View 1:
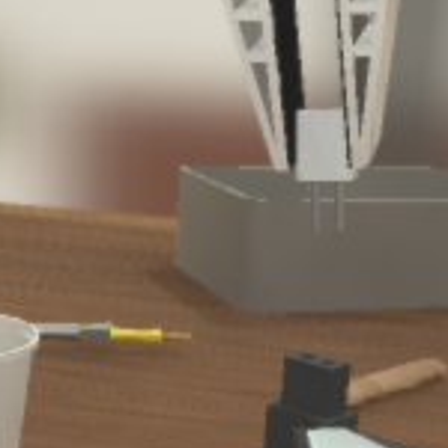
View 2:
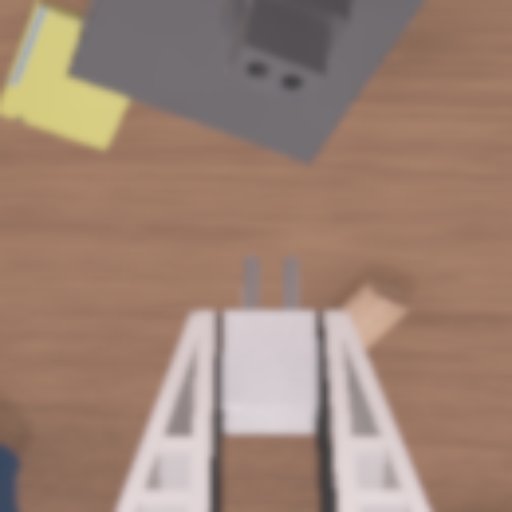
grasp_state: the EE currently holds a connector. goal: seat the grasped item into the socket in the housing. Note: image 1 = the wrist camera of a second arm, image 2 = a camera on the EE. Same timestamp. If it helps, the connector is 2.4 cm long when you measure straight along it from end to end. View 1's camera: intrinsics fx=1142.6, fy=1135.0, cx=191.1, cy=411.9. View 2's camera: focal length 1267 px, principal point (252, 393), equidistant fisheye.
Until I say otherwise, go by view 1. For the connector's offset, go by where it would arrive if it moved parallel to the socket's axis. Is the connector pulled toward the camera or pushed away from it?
pushed
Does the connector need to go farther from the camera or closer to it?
Closer to the camera, by 8.1 mm.
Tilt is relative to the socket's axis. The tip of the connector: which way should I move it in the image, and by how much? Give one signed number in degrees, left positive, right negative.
5°
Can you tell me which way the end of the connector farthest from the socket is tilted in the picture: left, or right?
Left
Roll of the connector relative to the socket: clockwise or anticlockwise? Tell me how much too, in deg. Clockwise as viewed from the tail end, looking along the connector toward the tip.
23 deg anticlockwise
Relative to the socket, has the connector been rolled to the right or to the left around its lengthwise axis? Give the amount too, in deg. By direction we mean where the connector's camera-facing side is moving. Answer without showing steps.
23 deg right
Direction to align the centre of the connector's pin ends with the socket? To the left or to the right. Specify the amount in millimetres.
0.8 mm right
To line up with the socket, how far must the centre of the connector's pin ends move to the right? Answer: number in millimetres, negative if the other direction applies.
0.8
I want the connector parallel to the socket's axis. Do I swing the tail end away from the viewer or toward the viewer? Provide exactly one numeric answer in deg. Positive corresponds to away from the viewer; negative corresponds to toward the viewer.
-2
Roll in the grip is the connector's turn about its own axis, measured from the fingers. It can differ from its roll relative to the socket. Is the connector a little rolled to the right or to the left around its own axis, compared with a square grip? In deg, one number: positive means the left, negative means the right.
-1
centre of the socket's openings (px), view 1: (317, 359)
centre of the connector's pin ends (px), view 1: (326, 228)
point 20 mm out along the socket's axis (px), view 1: (326, 266)
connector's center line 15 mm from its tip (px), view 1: (326, 156)
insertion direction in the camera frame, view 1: [-0.06, 0.94, 0.33]
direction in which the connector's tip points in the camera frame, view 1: [0.03, 0.96, 0.29]
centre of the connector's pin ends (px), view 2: (271, 260)
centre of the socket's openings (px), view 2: (274, 77)
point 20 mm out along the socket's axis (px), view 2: (258, 183)
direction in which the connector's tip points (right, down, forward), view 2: [0.02, -0.85, 0.53]
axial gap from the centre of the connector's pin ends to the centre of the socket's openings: 26.3 mm
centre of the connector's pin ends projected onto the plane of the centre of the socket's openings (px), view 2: (291, 118)
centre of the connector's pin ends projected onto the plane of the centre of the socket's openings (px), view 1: (315, 348)
